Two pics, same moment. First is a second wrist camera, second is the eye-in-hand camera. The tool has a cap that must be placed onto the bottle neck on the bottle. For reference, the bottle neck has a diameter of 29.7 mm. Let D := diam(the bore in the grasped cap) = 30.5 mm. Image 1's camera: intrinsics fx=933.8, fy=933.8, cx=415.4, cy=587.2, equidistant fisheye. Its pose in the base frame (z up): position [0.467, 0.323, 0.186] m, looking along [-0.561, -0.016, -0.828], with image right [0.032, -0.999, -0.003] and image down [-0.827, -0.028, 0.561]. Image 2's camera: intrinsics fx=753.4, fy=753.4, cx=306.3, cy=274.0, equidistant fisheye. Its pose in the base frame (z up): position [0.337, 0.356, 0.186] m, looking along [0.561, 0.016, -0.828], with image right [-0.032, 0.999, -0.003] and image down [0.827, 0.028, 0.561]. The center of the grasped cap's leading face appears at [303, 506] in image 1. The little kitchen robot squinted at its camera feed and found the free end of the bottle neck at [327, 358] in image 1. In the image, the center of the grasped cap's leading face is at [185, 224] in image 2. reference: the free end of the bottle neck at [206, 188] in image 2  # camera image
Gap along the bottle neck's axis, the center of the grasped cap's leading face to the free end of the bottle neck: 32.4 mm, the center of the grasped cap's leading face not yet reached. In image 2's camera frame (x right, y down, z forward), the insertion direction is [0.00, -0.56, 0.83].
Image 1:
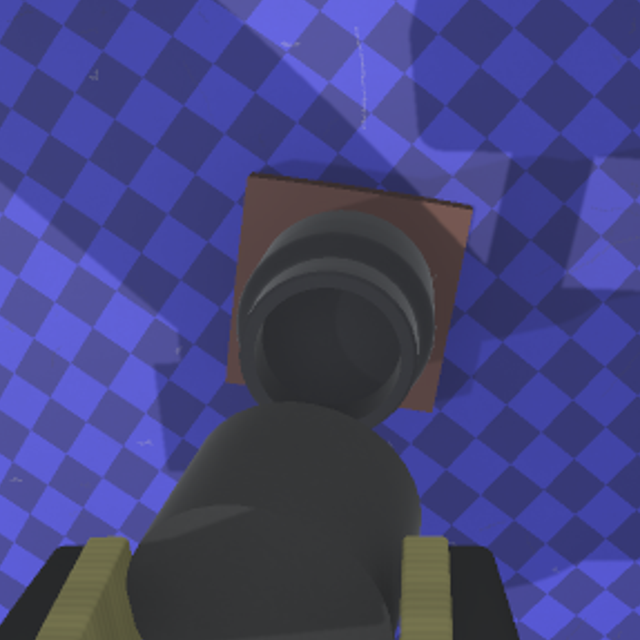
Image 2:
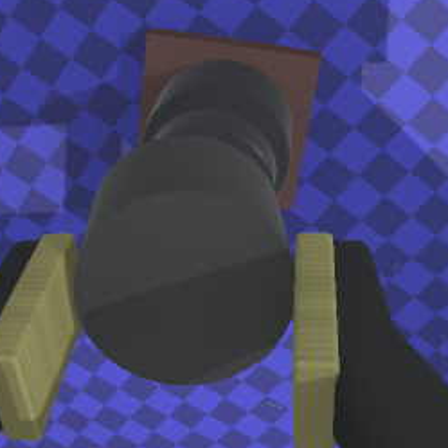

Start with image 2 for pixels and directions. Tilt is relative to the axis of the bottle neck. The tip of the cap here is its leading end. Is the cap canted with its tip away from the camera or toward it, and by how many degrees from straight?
Tip away from the camera, 7.1°
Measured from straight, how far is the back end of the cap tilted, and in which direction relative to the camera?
7.1°, toward the camera
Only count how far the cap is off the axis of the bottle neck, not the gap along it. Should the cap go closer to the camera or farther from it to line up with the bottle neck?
Farther
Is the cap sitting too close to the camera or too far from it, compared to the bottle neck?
Too close
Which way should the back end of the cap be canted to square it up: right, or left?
It should be canted left.
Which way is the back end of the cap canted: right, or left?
It's canted right.
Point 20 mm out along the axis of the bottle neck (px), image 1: [315, 405]
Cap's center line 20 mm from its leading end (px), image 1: [264, 597]
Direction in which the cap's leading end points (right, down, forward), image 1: [0.15, -0.62, 0.77]
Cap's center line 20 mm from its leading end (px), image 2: [185, 280]
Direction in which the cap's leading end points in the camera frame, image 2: [-0.14, -0.48, 0.86]
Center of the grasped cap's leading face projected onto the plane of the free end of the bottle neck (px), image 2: [207, 146]
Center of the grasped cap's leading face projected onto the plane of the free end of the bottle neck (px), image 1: [324, 413]
